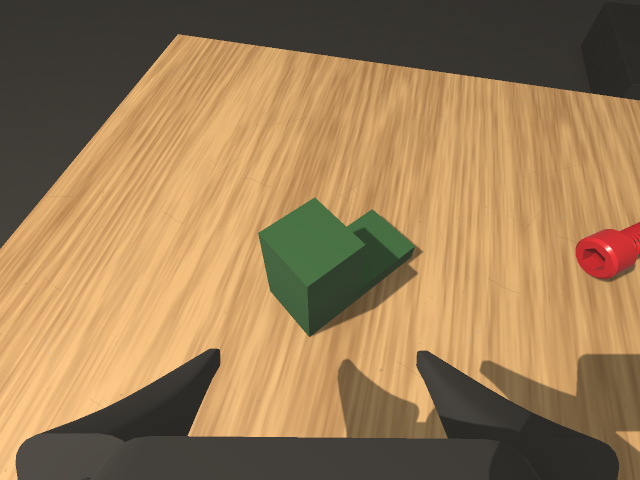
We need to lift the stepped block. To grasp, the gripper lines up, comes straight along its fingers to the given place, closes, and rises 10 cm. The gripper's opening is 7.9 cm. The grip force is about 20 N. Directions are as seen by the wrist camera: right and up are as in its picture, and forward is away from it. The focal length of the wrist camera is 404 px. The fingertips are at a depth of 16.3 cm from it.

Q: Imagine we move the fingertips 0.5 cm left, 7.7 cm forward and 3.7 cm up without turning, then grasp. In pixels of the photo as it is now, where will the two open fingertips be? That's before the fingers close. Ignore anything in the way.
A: (243, 256) and (376, 257)

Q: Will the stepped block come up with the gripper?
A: Yes

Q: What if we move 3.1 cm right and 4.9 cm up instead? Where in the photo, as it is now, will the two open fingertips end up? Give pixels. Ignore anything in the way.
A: (296, 236) and (492, 238)

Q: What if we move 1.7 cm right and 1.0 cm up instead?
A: (263, 332) and (459, 334)
